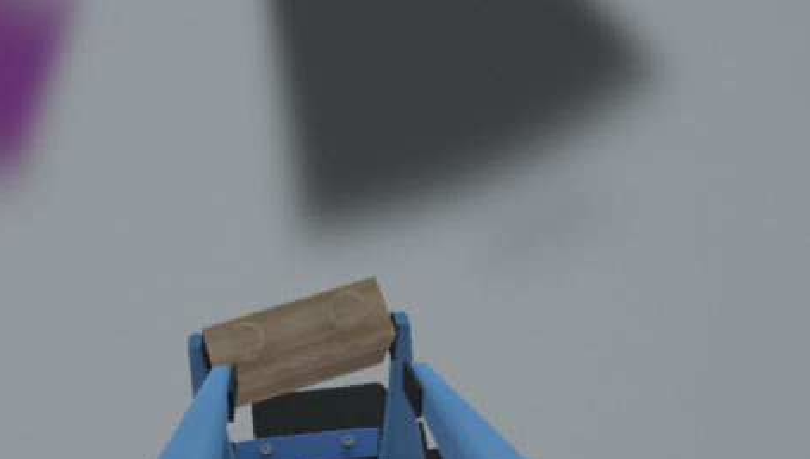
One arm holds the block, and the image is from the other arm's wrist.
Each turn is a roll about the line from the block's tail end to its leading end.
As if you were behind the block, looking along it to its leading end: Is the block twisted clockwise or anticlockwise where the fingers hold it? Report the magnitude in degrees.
11° clockwise
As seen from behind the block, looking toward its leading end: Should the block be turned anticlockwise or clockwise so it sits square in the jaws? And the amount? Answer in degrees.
11° anticlockwise
